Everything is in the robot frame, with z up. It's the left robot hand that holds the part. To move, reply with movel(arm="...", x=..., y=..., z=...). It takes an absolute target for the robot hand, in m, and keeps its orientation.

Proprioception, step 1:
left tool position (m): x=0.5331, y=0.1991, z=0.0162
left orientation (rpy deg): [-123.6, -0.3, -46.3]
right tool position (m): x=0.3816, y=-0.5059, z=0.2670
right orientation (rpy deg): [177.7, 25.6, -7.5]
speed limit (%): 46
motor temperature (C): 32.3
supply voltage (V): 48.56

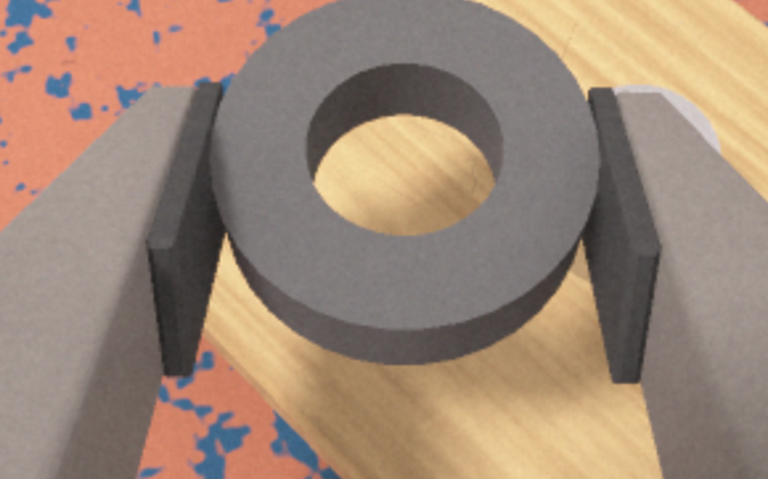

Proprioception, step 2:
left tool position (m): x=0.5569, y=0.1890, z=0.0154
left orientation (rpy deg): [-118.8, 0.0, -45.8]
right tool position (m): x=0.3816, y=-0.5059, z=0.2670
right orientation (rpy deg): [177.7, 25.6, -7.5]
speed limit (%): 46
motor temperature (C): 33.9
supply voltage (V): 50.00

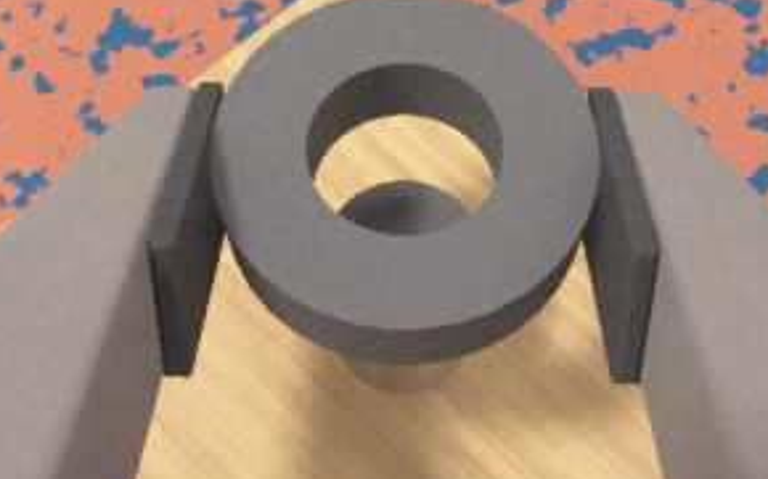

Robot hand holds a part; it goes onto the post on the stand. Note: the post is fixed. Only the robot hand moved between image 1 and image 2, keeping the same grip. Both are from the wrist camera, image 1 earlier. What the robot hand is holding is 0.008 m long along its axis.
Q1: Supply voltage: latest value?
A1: 50.00 V

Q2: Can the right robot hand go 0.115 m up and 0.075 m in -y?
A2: movel(arm="right", x=0.3816, y=-0.5809, z=0.3820)

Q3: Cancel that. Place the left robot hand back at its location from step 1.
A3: movel(arm="left", x=0.5331, y=0.1991, z=0.0162)
